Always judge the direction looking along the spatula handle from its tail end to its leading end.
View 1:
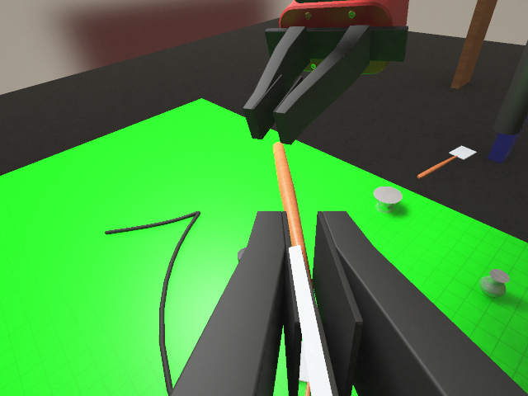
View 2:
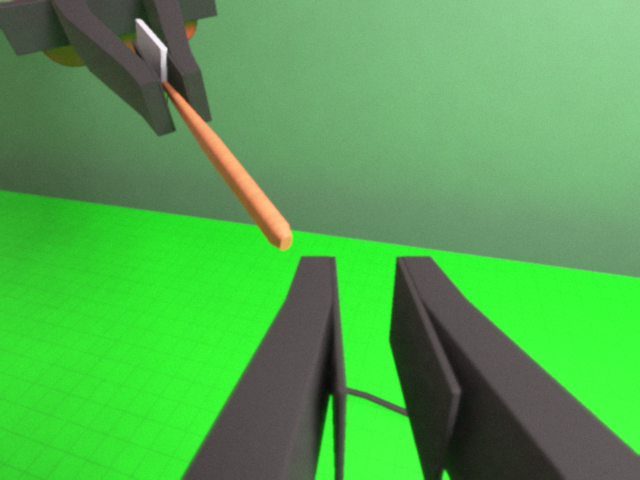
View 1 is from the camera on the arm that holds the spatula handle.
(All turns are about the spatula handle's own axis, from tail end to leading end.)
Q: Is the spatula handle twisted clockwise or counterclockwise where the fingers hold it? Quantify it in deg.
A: 16 degrees counterclockwise

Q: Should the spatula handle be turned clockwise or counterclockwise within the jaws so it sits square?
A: clockwise
